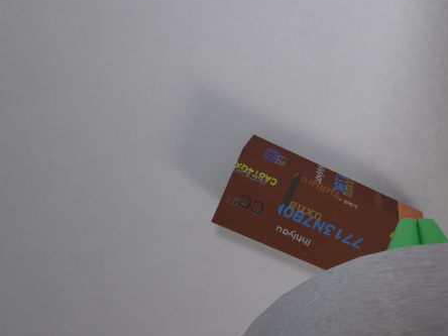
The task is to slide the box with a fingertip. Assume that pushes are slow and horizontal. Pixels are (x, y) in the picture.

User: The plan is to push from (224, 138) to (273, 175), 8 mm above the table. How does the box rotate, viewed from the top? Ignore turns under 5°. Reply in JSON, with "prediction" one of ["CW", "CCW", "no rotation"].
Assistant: {"prediction": "no rotation"}

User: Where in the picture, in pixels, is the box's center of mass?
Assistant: (320, 216)

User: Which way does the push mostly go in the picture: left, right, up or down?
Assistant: right
